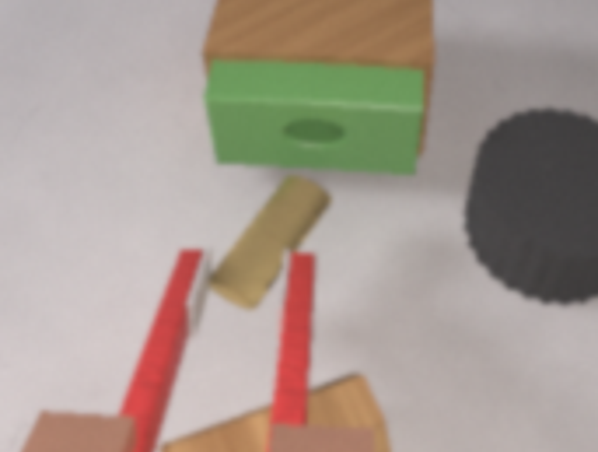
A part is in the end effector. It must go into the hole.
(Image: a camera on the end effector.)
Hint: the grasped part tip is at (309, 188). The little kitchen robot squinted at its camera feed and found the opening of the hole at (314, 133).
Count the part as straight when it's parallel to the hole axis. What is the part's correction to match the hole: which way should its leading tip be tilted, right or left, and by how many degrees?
Left, 24.8 degrees
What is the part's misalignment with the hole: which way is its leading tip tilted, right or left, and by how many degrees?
Right, 24.8 degrees
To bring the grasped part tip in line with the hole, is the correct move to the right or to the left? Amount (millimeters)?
left, 0.5 mm
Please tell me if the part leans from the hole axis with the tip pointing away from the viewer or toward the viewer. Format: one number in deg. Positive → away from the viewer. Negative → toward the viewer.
-2.3
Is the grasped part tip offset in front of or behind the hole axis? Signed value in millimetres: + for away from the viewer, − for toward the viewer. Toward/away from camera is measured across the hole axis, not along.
3.4
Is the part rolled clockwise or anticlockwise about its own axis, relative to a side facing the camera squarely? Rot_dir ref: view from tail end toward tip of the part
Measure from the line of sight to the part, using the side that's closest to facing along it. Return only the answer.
anticlockwise
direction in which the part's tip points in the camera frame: [0.52, -0.76, 0.38]
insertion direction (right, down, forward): [0.12, -0.88, 0.46]
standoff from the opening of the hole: 15.8 mm
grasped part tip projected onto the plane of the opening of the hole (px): (315, 142)
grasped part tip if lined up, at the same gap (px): (308, 179)
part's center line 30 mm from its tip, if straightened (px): (297, 287)
